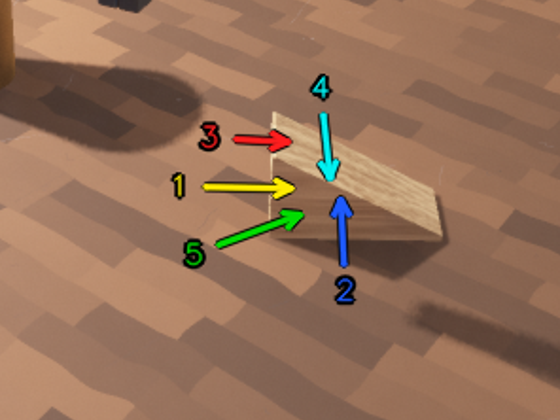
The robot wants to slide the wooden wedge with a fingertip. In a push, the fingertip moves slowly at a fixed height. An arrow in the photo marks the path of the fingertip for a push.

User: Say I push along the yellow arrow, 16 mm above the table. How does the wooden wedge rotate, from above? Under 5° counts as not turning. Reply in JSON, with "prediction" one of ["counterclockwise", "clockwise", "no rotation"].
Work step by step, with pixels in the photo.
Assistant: The push goes from [205, 186] to [290, 188].
In the photo, it goes mostly right.
The center of mass is at [330, 188].
The push's line passes through the center of mass.
Pushing right, through the center of mass, slides it with almost no turn.
Answer: {"prediction": "no rotation"}
